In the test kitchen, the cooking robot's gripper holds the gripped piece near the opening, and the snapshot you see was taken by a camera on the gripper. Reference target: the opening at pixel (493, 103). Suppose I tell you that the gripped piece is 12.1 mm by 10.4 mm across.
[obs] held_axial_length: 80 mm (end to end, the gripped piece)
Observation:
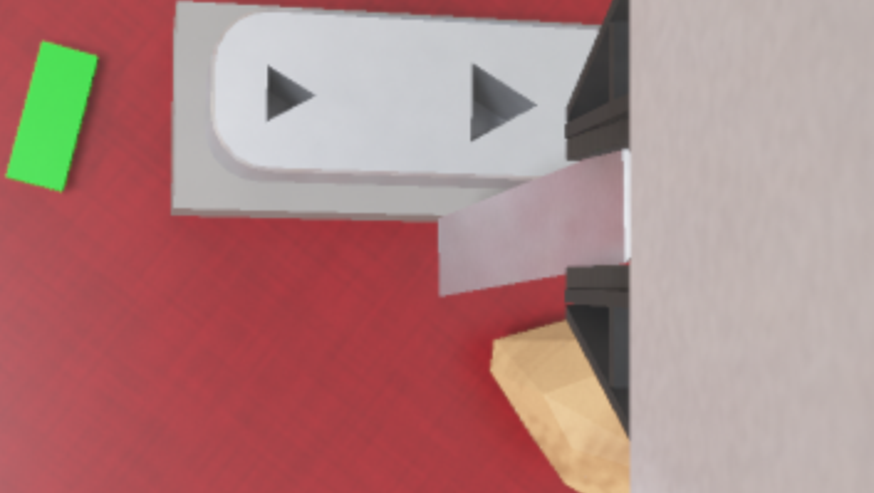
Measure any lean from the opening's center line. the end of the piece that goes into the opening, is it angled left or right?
left
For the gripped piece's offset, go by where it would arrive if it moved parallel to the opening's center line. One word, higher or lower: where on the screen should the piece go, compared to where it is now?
higher
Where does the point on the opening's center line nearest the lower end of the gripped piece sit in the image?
[498, 101]
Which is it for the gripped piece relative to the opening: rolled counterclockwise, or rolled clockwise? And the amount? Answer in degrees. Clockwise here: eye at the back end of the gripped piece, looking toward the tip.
counterclockwise, 1 deg
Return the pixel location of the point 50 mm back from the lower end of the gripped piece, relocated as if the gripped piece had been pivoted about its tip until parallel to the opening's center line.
[548, 251]
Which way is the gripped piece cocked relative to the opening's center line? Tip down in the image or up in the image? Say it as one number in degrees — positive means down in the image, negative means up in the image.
3
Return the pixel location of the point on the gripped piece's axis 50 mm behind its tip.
[563, 229]
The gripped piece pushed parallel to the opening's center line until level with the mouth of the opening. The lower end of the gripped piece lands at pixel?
[455, 257]
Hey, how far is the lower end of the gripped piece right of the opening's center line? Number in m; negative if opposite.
-0.0062
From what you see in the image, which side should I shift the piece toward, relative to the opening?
The right
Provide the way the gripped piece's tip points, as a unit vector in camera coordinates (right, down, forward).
[-0.26, 0.05, 0.96]
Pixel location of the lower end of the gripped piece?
[459, 257]
